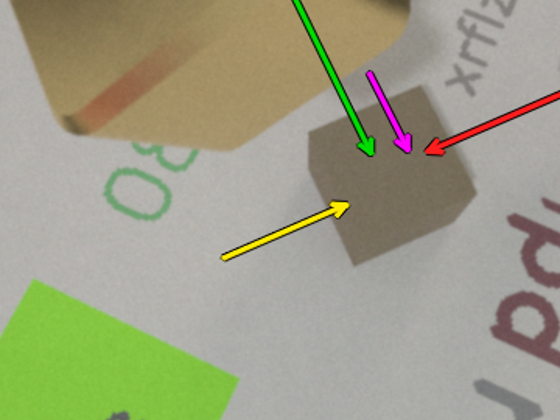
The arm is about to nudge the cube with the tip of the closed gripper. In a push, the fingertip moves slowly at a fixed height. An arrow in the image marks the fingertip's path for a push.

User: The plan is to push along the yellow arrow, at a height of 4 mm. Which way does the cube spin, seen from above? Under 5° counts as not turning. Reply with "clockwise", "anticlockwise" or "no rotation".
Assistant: no rotation
